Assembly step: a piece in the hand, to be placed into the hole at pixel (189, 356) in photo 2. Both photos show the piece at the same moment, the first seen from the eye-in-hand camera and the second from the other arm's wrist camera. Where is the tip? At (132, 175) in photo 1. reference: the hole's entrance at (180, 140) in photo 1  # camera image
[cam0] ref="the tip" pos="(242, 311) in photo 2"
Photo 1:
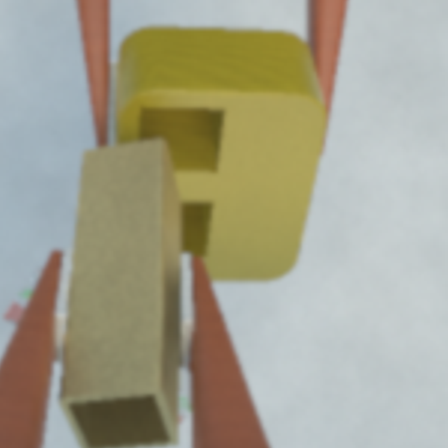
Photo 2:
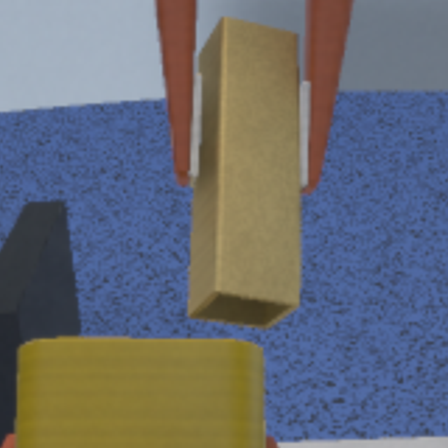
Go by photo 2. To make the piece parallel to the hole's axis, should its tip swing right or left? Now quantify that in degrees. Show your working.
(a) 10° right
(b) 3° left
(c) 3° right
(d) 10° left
Tip at (242, 311)
50 mm back along its center line: (247, 58)
If it were straight, that would be at (233, 55)
The difference has a component of 13.2 px right
At about 5.43 px/mm, that's 13.2 / 5.43 = 2.4 mm
Its rear end leans asin(2.4 / 50) = 3° that way, so its tip points left
So: c
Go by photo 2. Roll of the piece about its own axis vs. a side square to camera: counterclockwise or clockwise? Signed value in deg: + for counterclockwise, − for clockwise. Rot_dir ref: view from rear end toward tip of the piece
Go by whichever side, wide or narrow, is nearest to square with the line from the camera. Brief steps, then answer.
Across its tip, its midline runs from (199, 305) to (284, 317)
Square to the camera, that would run from (197, 310) to (287, 312)
So it's rolled about 20° counterclockwise
So: +20
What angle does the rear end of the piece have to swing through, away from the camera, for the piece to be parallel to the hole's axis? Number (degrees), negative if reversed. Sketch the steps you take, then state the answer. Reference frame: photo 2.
Tip at (242, 311)
50 mm back along its center line: (247, 58)
If it were straight, that would be at (233, 55)
The difference has a component of 2.6 px away from the camera
At about 2.88 px/mm, that's 2.6 / 2.88 = 0.9 mm
Its rear end leans asin(0.9 / 50) = 1° that way, so its tip points toward the camera
So: -1
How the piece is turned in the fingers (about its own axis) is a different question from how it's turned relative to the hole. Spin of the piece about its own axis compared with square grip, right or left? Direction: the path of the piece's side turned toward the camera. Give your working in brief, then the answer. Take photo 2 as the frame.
Across its tip, its midline runs from (199, 305) to (284, 317)
Square in the fingers, that would run from (197, 308) to (287, 314)
So it's rolled about 15° right
So: right
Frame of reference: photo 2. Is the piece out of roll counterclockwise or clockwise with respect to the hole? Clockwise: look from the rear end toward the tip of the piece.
counterclockwise
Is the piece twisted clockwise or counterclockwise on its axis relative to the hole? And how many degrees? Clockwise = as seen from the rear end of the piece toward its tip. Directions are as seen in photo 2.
15° counterclockwise
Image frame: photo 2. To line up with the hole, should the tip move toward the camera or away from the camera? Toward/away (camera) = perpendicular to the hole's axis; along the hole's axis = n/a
toward
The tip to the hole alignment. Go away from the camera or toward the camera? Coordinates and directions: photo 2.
toward
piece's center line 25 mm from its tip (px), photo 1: (127, 279)
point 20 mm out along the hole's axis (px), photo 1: (186, 215)
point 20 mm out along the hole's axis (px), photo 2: (188, 241)
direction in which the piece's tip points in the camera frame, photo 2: [-0.05, 0.98, -0.18]
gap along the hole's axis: 8.3 mm
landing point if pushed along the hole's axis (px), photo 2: (243, 359)
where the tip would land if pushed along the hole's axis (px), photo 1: (131, 145)
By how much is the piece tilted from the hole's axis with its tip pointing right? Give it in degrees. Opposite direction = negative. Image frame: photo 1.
+3
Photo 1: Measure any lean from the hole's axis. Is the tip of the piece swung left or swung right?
It's swung right.
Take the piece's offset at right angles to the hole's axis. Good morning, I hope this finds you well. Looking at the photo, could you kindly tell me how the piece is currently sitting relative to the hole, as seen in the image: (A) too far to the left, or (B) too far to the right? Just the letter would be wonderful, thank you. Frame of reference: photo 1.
A
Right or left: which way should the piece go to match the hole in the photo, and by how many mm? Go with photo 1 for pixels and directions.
Right, 9.0 mm
